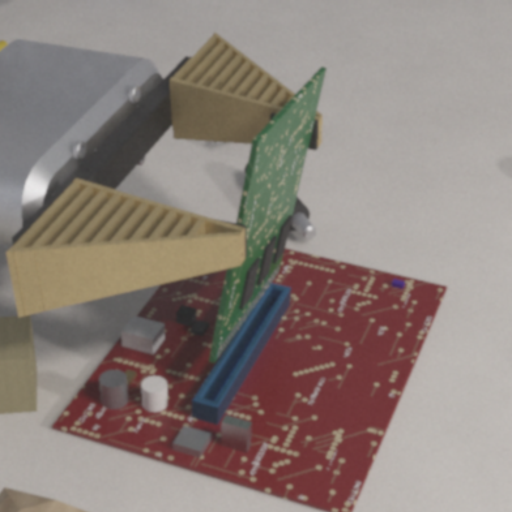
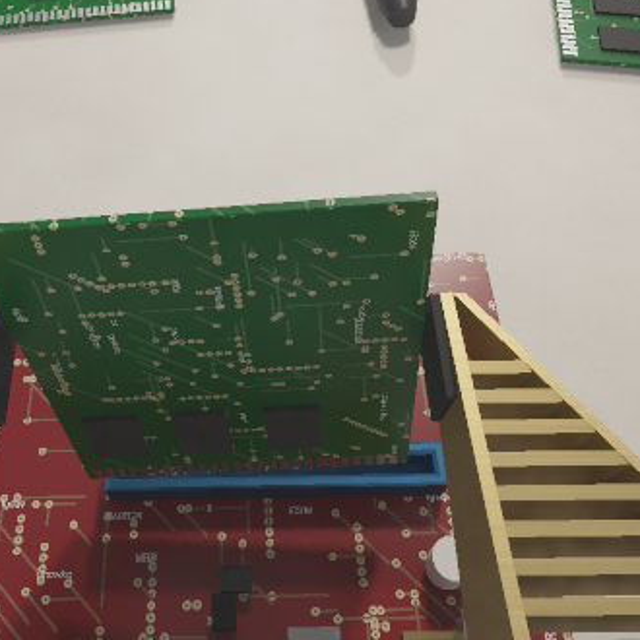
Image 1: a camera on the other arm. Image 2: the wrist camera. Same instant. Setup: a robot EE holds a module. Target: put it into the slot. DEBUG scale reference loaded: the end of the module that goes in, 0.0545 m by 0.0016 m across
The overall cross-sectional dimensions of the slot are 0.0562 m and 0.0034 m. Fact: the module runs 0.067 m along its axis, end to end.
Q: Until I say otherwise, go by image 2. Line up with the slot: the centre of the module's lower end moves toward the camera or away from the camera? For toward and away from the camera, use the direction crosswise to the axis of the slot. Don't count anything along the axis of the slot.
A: Away

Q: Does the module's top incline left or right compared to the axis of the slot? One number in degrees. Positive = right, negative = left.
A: -5

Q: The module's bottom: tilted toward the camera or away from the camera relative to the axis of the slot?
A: Toward

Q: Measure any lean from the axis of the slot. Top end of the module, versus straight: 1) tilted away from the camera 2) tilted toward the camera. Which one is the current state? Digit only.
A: 1

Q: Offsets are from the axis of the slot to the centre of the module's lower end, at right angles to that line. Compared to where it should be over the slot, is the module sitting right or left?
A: left

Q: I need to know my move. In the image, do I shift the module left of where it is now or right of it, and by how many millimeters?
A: Right of it, 5.1 mm
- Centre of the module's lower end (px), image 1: [246, 314]
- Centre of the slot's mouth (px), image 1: [244, 339]
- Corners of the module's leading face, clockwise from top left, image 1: [273, 271], [278, 273], [215, 362], [209, 360]
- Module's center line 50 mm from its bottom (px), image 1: [279, 161]
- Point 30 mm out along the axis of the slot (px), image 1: [248, 253]
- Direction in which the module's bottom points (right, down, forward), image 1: [-0.16, 0.76, 0.63]
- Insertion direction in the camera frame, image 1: [-0.02, 0.75, 0.66]
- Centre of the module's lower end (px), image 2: [246, 467]
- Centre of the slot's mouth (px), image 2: [275, 465]
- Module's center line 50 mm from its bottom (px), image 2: [211, 299]
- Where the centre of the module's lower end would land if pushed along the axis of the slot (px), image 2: [246, 476]
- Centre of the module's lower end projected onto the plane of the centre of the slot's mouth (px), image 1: [245, 327]

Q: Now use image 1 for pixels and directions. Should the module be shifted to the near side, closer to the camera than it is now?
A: Yes

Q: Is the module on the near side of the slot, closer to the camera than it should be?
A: No
